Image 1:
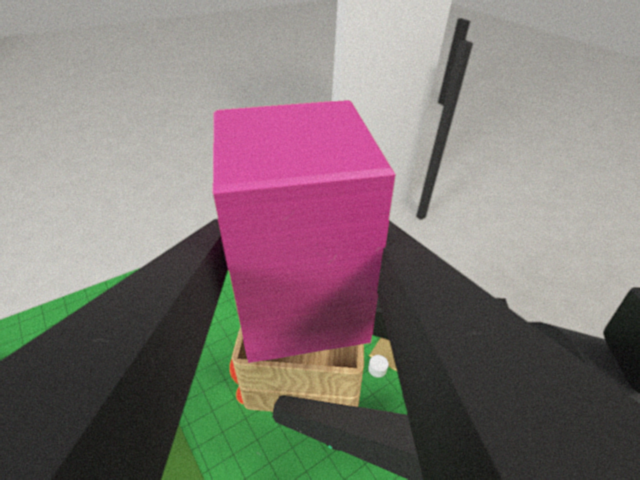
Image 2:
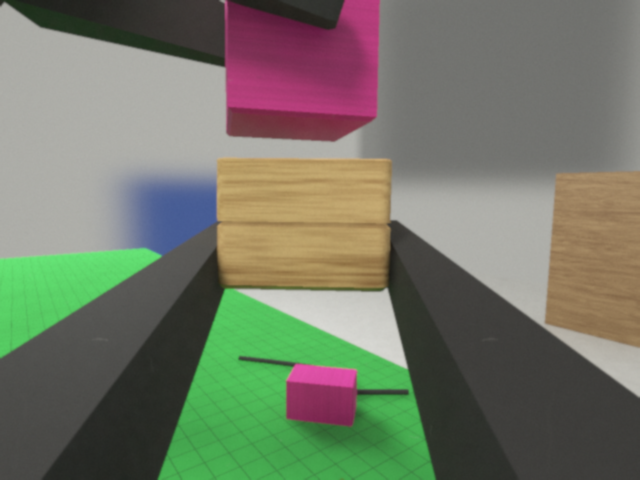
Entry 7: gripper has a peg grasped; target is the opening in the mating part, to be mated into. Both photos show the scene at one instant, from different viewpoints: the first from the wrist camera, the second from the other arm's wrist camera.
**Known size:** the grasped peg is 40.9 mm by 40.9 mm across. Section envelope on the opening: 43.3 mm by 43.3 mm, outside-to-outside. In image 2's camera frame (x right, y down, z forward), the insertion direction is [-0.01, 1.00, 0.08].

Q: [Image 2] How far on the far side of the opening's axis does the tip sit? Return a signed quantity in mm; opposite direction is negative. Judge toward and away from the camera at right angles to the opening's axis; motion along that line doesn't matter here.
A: 0.4
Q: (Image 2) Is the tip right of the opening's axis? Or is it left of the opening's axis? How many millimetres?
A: 5.2 mm left
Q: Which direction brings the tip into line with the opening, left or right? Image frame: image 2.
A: Right
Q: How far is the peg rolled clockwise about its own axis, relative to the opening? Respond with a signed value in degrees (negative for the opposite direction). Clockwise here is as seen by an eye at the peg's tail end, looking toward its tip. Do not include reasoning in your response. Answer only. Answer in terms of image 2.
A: -16
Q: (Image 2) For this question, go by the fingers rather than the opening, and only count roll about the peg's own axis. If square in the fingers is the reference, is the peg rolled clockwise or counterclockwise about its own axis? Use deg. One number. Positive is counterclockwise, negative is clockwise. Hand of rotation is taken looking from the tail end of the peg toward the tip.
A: 9
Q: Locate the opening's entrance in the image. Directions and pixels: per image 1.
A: [303, 315]
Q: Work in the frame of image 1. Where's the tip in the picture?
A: [301, 306]
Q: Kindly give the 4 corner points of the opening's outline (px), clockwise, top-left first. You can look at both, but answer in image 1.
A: [260, 272], [359, 278], [357, 368], [236, 358]
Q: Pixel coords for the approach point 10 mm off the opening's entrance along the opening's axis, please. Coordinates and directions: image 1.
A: [303, 298]
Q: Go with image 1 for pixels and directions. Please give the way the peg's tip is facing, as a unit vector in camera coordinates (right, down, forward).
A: [0.00, 0.75, 0.66]
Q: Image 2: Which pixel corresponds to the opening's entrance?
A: [308, 166]
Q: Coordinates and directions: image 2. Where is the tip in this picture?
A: [292, 129]
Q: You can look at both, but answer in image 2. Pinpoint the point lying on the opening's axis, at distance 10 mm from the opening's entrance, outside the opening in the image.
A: [309, 135]
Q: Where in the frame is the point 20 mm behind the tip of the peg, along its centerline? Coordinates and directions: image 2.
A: [293, 65]
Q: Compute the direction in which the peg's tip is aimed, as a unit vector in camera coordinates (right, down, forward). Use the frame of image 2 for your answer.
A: [-0.01, 1.00, 0.08]
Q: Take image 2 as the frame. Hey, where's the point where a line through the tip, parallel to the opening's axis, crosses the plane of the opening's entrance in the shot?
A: [292, 166]
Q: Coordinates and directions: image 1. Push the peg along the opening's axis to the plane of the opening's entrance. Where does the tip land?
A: [302, 326]
